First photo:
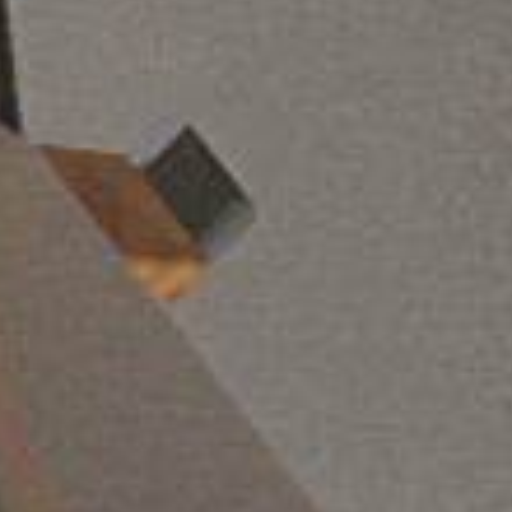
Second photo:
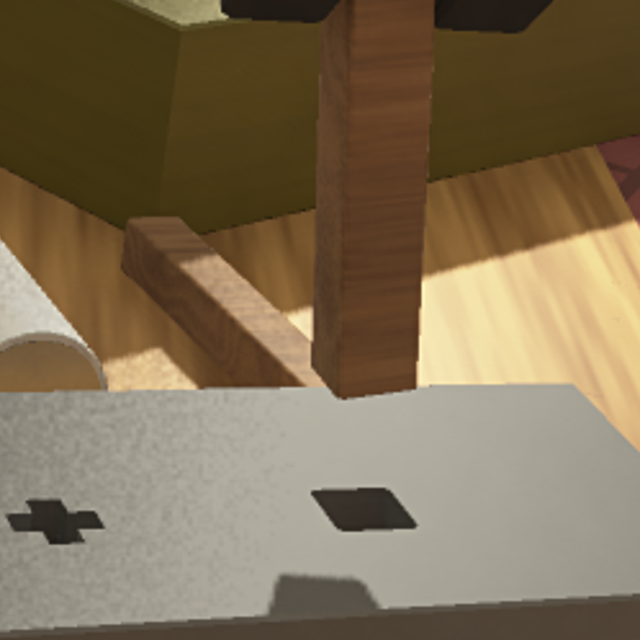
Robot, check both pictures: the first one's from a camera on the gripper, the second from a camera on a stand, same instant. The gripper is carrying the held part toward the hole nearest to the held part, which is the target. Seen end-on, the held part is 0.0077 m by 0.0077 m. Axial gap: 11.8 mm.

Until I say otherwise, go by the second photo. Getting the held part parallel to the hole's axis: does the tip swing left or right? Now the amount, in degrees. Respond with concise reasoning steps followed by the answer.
Tip at (363, 376)
30 mm back along its center line: (376, 58)
If it were straight, that would be at (418, 58)
The difference has a component of 42.1 px left
At about 11.77 px/mm, that's 42.1 / 11.77 = 3.6 mm
Its back end leans asin(3.6 / 30) = 7° that way, so its tip points right
Answer: 7 degrees left

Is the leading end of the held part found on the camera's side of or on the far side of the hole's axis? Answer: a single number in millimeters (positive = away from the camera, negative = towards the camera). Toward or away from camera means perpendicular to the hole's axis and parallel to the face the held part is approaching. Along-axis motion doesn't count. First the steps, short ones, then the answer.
The second photo: tip at (363, 376), hole at (364, 509)
The first photo: tip at (110, 253), hole at (167, 206)
Let g be the gap along the axis, d the offset away from the second photo's camera, and s the offset to the right in the second photo
s ≈ -2.1 mm
In the second photo it looks 11.7 mm out along the axis: 0.89 g + 0.45 d = 11.7
In the first photo it looks 2.1 mm across the axis (down is positive): 0.98 d + 0.18 s = 2.1
Solving: g = 11.9 mm, d = 2.5 mm
Answer: 2.5

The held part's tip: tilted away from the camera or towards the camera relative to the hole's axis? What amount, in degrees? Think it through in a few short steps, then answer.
If it were straight, the held part would be seen about 66° from end-on
It's seen about 64° from end-on
Its back end leans 66 - 64 = 2° towards the camera, so its tip points away from the camera
Answer: 2 degrees away

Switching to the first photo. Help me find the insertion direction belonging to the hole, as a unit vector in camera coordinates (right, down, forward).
[0.55, 0.02, 0.84]

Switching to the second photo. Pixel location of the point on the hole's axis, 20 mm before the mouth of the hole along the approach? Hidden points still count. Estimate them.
(399, 307)

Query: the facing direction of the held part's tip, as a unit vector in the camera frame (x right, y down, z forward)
[-0.07, 0.89, 0.45]

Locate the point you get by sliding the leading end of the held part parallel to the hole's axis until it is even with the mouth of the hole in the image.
(343, 492)

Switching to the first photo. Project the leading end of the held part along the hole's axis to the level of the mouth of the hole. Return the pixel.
(213, 242)

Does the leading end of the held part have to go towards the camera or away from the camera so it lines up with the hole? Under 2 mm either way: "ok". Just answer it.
Away

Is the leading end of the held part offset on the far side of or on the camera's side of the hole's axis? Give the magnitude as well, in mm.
2.5 mm to the camera's side

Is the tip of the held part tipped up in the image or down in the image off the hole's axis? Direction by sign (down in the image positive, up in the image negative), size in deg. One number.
4

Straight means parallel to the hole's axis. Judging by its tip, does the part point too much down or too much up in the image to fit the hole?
down
